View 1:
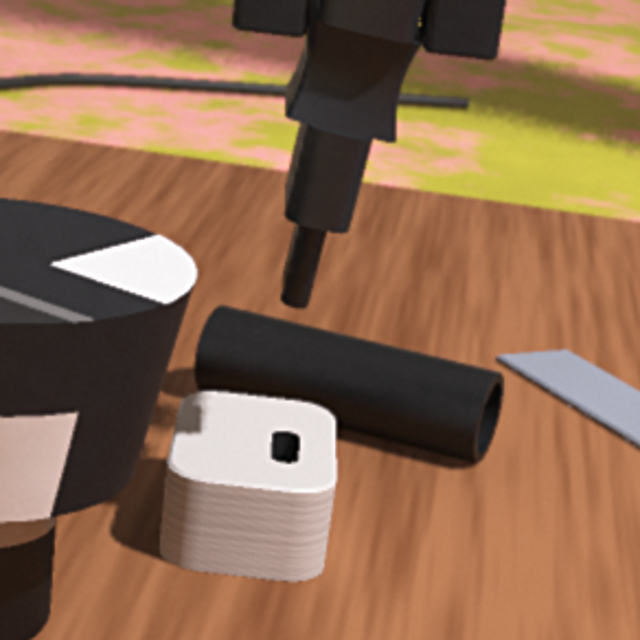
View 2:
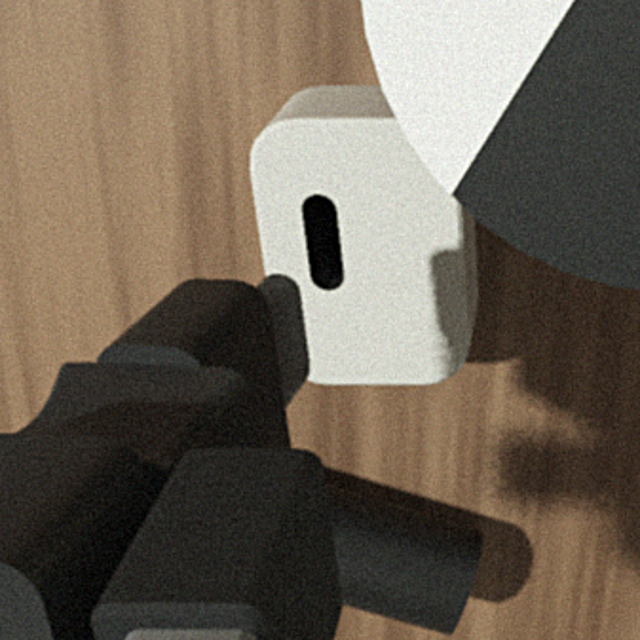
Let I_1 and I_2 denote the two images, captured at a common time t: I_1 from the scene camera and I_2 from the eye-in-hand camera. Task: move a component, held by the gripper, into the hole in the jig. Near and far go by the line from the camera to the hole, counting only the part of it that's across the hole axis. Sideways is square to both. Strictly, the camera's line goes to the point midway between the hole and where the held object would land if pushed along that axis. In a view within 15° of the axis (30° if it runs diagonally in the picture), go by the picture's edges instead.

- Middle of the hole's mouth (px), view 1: (285, 446)
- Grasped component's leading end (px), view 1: (294, 293)
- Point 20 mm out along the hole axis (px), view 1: (301, 321)
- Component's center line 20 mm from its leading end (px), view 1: (327, 161)
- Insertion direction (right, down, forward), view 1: [-0.11, 0.90, 0.42]
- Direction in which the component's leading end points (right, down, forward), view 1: [-0.22, 0.86, 0.45]
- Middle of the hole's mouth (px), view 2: (323, 243)
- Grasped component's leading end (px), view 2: (287, 327)
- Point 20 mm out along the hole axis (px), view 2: (284, 317)
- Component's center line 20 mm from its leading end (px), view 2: (205, 425)
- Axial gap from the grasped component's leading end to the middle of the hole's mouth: 24.4 mm
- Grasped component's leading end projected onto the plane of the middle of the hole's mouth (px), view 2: (334, 235)
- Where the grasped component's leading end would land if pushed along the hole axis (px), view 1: (275, 448)

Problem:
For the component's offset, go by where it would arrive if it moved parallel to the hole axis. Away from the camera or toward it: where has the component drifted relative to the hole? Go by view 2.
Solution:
Toward it

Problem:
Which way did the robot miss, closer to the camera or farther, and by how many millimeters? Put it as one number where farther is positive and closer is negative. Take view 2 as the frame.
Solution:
-1.7 mm

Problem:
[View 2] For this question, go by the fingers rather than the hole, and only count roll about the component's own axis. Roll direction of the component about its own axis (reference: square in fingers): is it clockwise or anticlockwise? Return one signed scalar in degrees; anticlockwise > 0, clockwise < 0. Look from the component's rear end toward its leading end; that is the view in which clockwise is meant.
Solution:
0.9

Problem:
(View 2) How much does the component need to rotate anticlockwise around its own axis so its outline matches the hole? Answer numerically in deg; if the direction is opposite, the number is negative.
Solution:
-1.0
